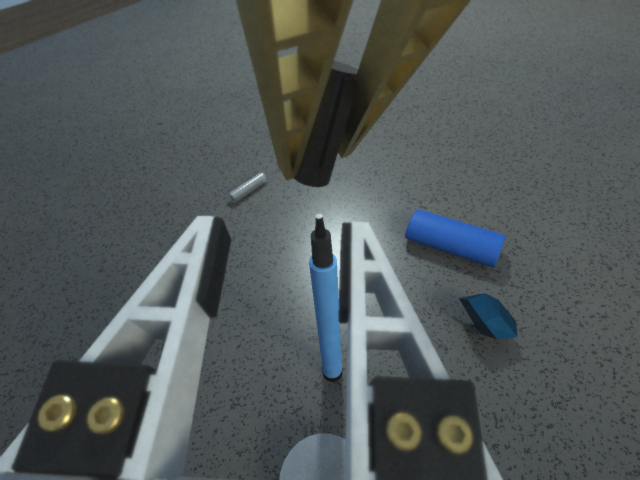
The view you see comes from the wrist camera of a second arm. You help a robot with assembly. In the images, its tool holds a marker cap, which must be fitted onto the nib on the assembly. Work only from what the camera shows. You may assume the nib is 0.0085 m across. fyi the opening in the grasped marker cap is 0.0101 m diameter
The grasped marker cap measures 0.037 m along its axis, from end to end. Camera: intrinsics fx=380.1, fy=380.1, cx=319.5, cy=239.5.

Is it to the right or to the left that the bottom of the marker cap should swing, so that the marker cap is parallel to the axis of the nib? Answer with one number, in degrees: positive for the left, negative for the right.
-18
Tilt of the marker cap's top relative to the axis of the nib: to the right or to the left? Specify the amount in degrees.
18° right
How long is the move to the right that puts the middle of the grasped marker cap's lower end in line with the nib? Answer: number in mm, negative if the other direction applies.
1.9
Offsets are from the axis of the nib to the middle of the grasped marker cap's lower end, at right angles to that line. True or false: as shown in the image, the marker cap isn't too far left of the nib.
False
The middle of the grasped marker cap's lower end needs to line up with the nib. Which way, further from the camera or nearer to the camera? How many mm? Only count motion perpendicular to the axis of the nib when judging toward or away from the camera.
6.0 mm nearer
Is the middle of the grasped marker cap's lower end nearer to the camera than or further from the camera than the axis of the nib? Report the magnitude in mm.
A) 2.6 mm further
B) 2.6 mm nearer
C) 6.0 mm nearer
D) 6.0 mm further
D
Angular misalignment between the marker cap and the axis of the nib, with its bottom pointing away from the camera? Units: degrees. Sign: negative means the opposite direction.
-9
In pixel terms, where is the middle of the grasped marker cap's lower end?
(310, 177)
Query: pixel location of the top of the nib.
(319, 216)
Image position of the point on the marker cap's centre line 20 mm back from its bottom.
(324, 122)
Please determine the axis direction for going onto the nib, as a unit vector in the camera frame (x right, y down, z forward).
[0.06, 0.70, 0.71]
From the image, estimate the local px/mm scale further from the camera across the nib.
1.9
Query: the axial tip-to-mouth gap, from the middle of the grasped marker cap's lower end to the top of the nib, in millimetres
12.9
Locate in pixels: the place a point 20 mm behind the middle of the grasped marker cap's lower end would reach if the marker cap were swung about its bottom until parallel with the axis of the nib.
(304, 125)
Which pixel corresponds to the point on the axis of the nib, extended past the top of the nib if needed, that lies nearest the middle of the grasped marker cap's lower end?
(316, 187)
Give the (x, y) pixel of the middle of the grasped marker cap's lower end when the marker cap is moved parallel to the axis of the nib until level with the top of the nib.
(312, 205)
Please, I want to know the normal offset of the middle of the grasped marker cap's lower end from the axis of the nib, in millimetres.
6.3
